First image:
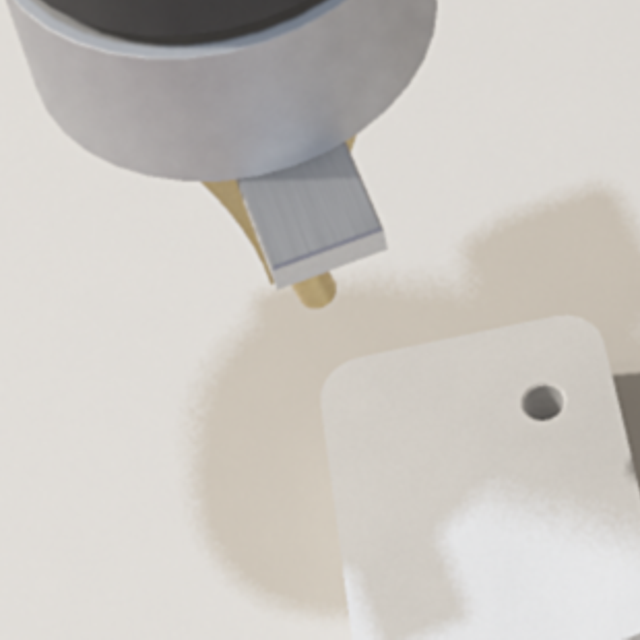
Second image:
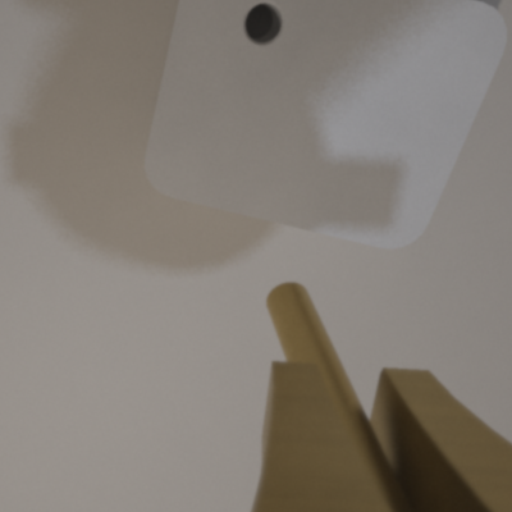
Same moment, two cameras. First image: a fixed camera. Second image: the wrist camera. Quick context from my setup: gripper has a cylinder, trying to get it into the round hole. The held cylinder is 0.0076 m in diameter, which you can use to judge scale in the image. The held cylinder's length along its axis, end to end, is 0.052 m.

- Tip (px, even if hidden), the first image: [318, 293]
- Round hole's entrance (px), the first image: [543, 401]
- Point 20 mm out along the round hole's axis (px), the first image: [537, 351]
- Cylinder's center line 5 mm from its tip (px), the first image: [312, 282]
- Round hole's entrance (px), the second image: [263, 23]
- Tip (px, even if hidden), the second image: [286, 296]
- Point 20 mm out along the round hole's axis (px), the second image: [272, 25]
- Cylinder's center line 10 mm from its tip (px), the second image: [299, 330]
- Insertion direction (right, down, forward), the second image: [0.06, -0.44, 0.90]
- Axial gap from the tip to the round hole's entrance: 70.4 mm
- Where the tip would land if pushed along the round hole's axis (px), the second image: [254, 192]
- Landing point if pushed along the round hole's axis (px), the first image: [363, 481]

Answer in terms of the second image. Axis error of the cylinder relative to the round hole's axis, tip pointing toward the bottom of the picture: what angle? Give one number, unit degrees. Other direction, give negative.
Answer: -9.0

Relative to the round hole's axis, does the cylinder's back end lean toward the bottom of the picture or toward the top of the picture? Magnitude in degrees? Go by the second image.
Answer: 9.0° down

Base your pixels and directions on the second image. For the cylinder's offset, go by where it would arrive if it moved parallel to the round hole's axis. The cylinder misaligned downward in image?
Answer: Yes

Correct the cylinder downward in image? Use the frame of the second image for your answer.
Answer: No

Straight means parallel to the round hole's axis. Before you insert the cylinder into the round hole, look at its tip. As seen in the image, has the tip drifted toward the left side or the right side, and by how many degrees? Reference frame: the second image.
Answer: The left side, 6.9 degrees

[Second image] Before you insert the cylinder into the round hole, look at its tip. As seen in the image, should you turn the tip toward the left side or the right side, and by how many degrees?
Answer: The right side, 6.9 degrees

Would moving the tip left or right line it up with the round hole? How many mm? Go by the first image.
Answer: 41.4 mm right

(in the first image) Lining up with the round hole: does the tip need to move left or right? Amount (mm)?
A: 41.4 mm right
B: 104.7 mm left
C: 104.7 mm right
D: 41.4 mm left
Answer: A
